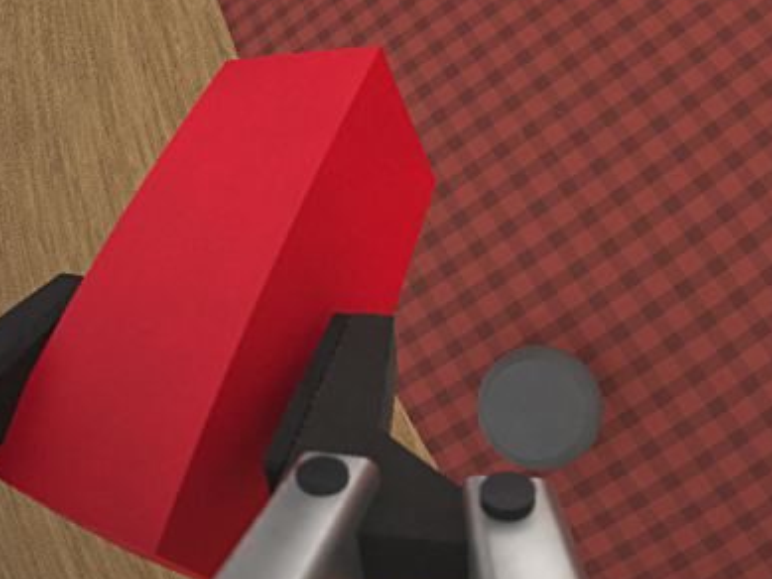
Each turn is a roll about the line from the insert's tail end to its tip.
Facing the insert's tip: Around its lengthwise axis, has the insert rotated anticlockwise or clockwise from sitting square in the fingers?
clockwise
